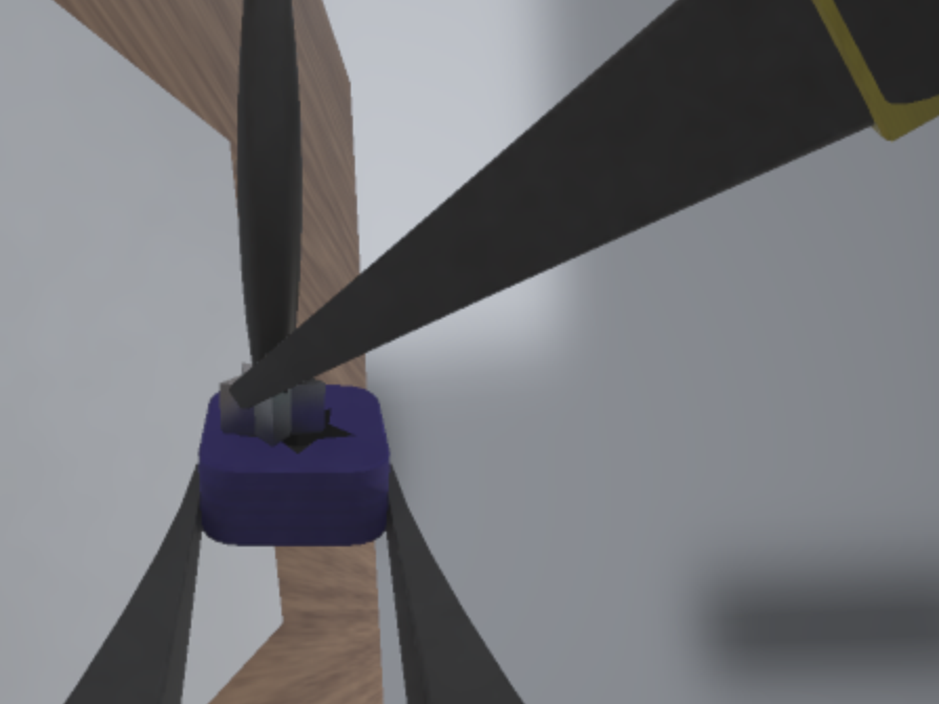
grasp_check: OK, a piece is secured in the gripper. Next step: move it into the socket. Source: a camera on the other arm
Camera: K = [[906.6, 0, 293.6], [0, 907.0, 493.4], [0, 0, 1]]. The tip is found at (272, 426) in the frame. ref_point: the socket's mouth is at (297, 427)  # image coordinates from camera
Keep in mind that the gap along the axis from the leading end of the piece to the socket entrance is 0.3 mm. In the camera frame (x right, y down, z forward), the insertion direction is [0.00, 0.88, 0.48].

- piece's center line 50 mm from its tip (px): (269, 153)
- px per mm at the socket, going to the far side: 2.1
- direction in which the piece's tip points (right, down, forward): [0.00, 0.89, 0.46]
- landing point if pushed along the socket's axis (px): (272, 427)
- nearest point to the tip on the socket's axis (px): (297, 426)
